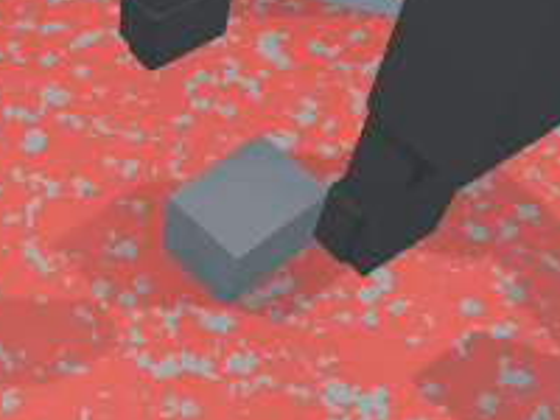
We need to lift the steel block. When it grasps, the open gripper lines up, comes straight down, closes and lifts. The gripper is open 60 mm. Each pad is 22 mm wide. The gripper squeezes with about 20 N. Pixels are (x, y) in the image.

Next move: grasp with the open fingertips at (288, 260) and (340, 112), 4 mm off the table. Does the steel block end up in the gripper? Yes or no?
No
